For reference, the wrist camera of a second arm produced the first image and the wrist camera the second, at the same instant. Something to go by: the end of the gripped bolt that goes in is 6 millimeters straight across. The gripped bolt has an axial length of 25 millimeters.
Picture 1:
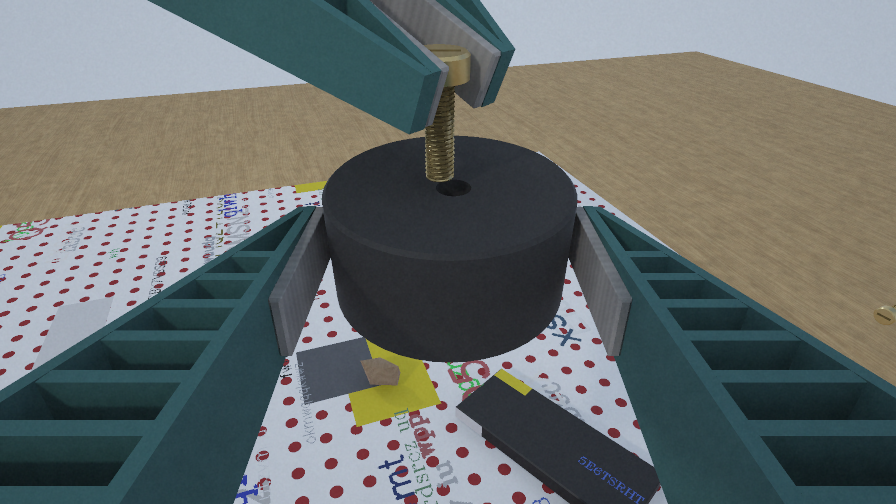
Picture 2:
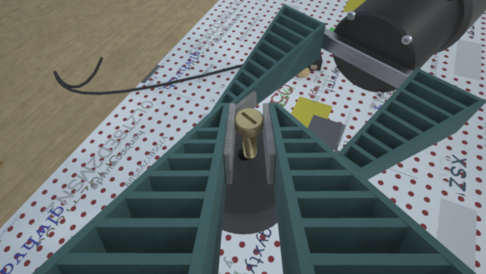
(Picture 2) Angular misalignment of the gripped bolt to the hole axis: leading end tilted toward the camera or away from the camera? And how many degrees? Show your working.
If it were straight, the gripped bolt would be seen about 33° from end-on
It's seen about 33° from end-on
Its back end leans 33 - 33 = 0°
Answer: 0°

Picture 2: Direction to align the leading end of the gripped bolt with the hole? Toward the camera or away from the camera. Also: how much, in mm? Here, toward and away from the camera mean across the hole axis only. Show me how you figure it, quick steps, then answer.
Picture 2: leading end at (250, 153), hole at (244, 153)
Picture 1: leading end at (439, 176), hole at (453, 187)
Let g be the gap along the axis, d the offset away from picture 2's camera, and s the offset to the right in picture 2
s ≈ 2.4 mm
In picture 2 it looks 0.1 mm out along the axis: 0.55 g + 0.84 d - 0.01 s = 0.1
In picture 1 it looks 2.3 mm out along the axis: 0.88 g - 0.32 d - 0.34 s = 2.3
Solving: g = 2.9 mm, d = -1.8 mm
Answer: Away, 1.8 mm
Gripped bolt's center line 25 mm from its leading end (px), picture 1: (439, 50)
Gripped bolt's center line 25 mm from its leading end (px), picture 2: (248, 118)
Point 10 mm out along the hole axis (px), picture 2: (244, 141)
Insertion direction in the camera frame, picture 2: [0.02, 0.60, 0.80]
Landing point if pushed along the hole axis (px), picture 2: (250, 156)
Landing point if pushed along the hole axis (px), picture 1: (439, 188)
